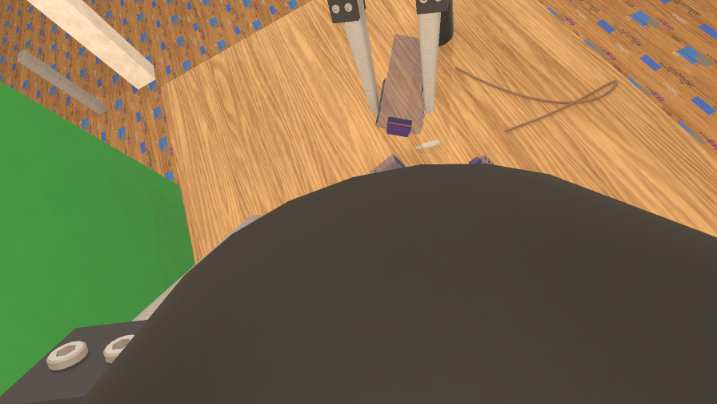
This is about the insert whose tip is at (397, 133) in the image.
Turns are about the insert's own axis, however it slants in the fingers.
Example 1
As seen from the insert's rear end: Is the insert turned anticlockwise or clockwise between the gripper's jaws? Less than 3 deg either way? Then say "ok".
anticlockwise
